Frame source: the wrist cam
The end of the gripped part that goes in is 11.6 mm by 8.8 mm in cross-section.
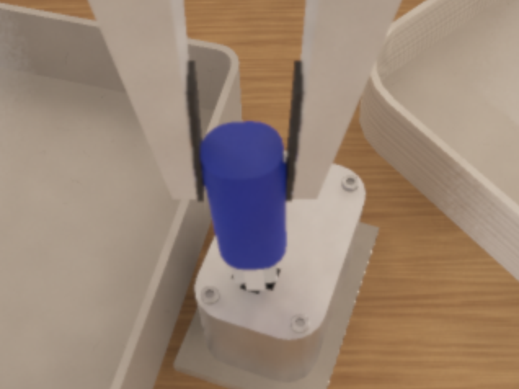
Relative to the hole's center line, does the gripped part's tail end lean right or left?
left

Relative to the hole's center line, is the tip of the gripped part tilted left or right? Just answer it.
right

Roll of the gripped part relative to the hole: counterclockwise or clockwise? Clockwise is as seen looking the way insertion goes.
counterclockwise

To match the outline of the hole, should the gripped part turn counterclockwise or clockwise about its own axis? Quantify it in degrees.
20.0 degrees clockwise

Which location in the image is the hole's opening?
(256, 273)

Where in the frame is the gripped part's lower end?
(255, 272)

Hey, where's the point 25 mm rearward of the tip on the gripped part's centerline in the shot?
(250, 225)

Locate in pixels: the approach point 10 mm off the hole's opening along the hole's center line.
(255, 255)

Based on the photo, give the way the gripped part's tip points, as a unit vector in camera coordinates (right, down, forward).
[0.07, 0.40, 0.92]

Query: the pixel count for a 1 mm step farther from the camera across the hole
3.2

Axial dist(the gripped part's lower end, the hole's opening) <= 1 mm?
yes

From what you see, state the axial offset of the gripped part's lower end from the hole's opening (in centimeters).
0.04

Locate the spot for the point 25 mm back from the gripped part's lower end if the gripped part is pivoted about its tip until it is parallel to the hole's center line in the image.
(254, 224)

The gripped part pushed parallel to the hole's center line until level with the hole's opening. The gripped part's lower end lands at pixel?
(255, 273)

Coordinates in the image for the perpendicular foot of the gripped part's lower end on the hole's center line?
(256, 272)

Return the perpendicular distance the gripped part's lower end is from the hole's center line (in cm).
0.02
